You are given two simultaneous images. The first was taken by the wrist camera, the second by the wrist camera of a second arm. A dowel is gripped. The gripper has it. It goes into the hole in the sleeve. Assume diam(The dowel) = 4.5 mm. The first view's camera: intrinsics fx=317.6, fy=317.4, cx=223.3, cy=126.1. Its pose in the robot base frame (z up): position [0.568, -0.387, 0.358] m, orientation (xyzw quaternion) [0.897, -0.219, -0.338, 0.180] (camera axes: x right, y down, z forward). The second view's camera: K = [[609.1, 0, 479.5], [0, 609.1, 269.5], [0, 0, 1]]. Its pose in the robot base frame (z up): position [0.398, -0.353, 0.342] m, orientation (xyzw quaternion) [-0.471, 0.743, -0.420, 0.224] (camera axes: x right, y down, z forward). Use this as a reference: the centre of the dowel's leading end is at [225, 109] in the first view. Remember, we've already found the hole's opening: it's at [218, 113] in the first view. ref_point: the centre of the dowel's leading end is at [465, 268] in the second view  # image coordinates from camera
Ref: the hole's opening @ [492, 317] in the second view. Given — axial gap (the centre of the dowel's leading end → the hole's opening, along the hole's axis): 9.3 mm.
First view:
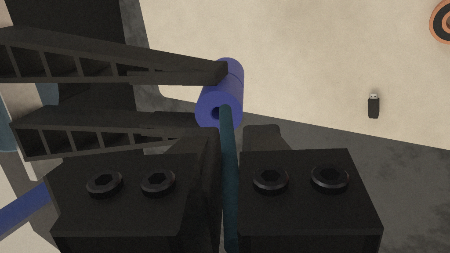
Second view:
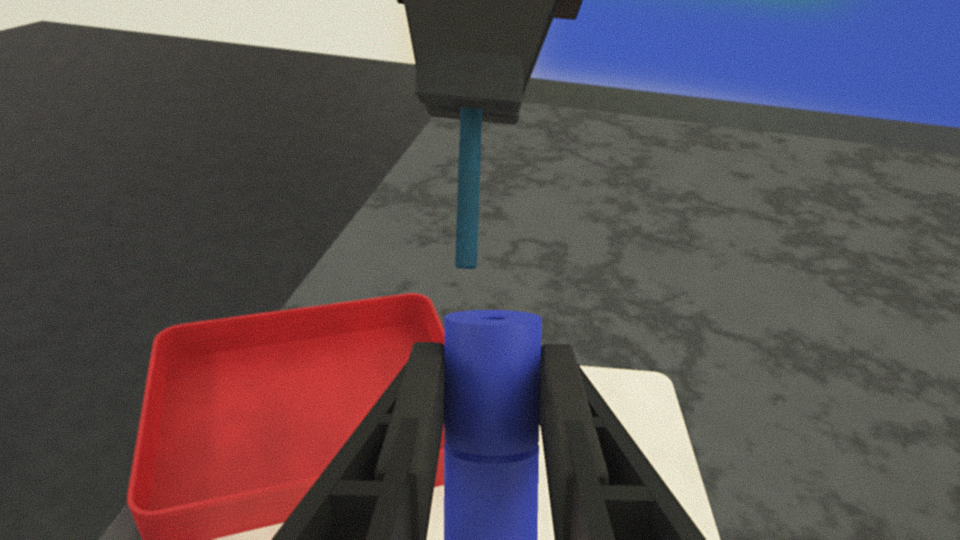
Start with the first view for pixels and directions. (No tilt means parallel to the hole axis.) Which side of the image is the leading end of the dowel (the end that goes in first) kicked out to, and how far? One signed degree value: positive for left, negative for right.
6°

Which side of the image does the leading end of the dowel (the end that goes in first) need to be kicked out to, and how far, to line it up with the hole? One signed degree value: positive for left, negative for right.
-6°

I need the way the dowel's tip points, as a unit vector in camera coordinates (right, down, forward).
[-0.03, -0.45, 0.89]

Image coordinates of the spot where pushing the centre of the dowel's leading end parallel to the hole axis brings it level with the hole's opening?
[226, 99]

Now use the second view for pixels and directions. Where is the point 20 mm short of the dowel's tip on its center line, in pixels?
[469, 171]

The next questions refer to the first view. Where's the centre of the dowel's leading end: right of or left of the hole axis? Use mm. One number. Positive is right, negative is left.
2.2

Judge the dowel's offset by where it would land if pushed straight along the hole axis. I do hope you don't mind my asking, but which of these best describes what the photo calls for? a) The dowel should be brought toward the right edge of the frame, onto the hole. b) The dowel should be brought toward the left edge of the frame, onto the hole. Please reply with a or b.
b

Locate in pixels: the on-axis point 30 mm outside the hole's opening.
[210, 152]

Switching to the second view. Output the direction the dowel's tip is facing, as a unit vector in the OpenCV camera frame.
[-0.03, 1.00, -0.02]

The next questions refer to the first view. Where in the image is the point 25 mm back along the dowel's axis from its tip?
[227, 143]

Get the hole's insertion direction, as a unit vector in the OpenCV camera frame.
[0.07, -0.44, 0.89]

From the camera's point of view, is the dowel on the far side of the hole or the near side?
The near side

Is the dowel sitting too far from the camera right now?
No

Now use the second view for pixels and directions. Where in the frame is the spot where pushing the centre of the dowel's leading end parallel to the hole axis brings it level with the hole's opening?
[465, 313]

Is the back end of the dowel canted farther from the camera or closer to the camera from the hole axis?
Farther
